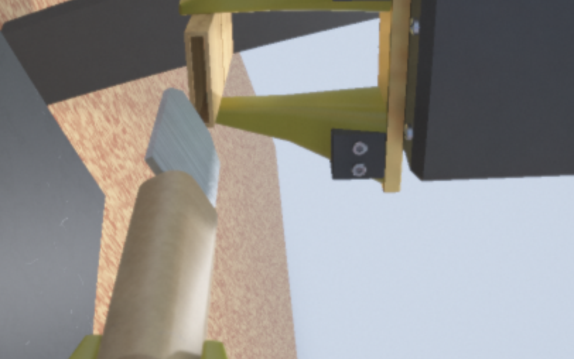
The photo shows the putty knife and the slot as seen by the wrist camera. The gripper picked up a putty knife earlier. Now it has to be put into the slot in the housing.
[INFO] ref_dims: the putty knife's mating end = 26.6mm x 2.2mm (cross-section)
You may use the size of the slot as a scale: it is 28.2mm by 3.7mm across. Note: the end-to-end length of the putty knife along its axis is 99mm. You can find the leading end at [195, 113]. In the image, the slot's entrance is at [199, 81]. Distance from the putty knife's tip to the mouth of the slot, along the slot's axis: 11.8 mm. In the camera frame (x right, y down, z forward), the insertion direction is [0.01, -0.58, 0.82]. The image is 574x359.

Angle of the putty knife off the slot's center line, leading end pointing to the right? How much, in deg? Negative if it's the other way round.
-3
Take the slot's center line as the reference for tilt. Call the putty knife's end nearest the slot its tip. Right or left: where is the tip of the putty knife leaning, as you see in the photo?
left
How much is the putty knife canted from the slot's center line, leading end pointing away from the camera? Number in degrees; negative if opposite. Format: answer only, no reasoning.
1
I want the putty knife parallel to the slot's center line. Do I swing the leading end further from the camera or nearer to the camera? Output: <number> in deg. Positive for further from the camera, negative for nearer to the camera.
-1
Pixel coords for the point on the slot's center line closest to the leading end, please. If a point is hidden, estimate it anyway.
[193, 100]
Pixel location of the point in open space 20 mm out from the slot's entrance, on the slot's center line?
[188, 115]
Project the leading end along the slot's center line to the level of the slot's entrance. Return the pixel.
[201, 93]
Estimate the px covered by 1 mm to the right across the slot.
3.4
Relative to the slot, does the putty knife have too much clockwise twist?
No.
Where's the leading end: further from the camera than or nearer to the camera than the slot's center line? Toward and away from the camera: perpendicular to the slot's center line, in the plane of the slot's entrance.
Further
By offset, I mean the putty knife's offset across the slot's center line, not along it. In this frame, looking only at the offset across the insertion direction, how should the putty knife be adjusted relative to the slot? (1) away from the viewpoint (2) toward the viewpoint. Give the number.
2
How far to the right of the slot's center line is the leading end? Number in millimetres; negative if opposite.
1.6
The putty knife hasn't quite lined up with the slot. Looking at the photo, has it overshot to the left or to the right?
It has overshot to the right.
